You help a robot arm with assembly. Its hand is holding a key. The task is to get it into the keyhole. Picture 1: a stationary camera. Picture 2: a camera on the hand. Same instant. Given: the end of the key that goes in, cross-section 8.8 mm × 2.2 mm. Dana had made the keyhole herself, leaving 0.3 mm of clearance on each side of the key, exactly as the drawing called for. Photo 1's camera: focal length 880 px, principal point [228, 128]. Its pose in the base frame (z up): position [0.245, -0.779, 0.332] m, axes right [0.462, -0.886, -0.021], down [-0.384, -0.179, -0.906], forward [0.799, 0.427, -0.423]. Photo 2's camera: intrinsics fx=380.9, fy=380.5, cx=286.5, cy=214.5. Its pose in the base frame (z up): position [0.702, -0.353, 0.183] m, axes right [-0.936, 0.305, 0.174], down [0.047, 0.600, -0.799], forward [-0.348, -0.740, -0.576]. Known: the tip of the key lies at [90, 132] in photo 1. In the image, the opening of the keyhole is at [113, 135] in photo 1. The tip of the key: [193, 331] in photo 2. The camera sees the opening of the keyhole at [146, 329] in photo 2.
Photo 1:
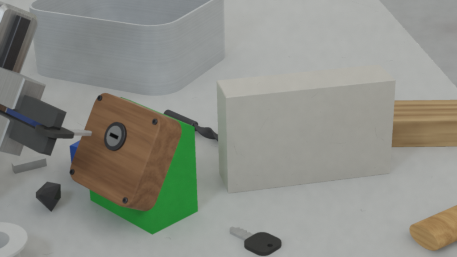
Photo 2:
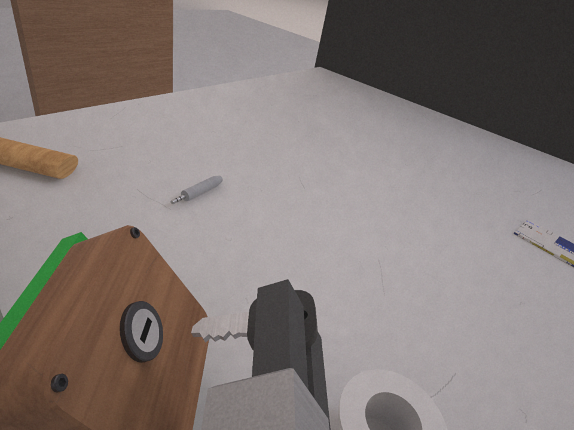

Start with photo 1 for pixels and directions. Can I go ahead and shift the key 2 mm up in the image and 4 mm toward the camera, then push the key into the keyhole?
No. Swing the key's tail end 11° up in the image, pivoting on its tip. Then make that move, and slide it straight in.
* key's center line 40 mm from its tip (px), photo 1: [42, 131]
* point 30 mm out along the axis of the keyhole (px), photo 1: [82, 126]
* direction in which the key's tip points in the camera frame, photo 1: [0.67, 0.03, 0.74]
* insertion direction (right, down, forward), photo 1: [0.61, 0.21, 0.76]
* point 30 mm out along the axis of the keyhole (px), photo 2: [222, 308]
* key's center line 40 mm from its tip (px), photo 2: [311, 317]
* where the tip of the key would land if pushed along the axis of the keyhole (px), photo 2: [147, 344]
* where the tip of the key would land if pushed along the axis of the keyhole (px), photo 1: [109, 138]
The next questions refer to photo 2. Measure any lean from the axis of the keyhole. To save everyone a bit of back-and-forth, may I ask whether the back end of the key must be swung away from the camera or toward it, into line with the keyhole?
Toward
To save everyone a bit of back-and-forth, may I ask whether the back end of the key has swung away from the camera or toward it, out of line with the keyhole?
Away
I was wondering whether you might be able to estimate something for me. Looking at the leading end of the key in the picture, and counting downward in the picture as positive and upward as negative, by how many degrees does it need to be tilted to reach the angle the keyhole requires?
+8°
